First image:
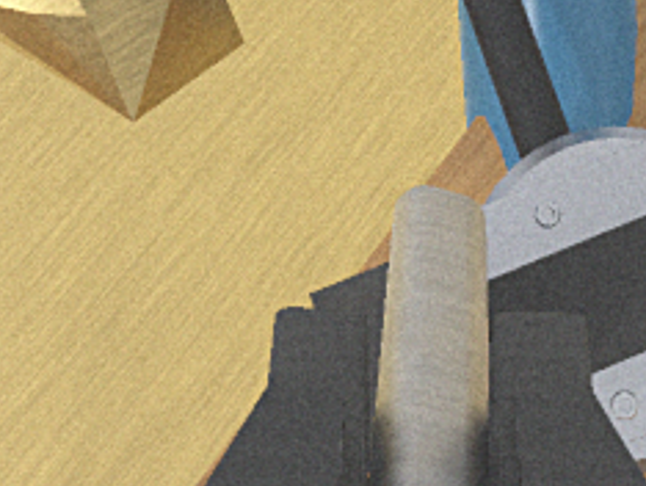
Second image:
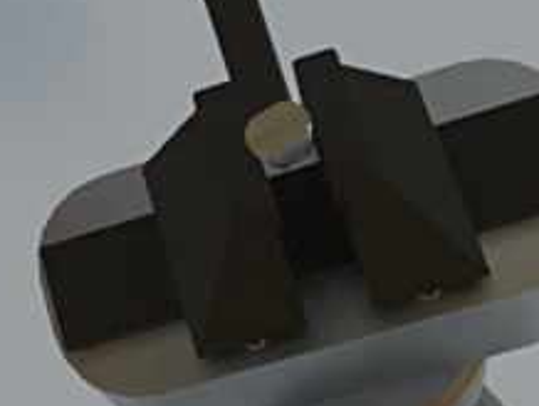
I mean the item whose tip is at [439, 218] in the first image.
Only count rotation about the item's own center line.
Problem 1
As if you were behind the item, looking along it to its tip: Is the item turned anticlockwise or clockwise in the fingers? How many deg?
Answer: clockwise, 15 degrees

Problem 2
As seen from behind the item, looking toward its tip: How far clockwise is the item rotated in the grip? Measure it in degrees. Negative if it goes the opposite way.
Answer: 15
